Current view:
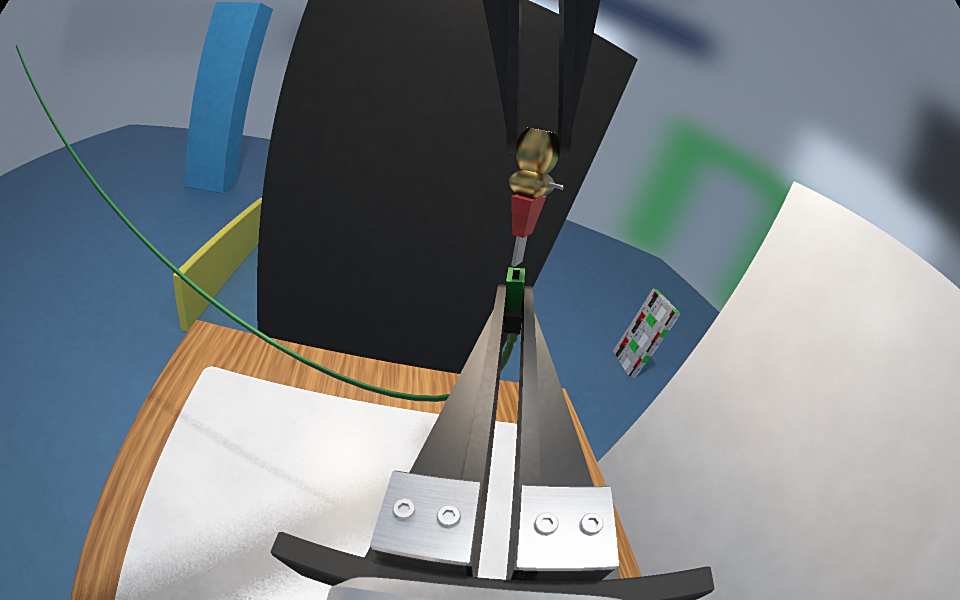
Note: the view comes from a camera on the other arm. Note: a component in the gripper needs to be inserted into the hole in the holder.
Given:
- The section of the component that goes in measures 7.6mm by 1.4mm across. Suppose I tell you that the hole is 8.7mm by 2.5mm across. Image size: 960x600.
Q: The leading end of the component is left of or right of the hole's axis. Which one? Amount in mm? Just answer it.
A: Right, 0.1 mm

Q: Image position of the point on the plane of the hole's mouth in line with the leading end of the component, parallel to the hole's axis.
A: [516, 271]

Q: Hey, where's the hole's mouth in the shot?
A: [516, 274]

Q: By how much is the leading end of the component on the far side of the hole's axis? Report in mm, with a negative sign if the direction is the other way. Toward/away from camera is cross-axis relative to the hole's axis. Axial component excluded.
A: 3.0

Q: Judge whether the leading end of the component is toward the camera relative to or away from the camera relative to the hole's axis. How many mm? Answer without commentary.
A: Away, 3.0 mm

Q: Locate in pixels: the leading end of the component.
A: [516, 263]

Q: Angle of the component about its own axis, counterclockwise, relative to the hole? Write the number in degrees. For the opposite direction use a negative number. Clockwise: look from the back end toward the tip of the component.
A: -21

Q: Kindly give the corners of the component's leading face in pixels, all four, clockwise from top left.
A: [511, 265], [519, 260], [522, 261], [514, 267]

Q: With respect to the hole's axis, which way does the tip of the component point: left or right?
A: Left

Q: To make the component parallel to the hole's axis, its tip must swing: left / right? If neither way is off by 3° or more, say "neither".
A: Right

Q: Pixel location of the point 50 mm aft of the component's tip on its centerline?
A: [541, 132]

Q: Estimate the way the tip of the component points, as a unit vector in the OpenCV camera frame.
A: [-0.13, 0.85, 0.52]

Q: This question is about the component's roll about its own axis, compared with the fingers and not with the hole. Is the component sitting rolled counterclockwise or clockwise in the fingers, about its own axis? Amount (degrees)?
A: Clockwise, 21°

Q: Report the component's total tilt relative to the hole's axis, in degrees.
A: 7°
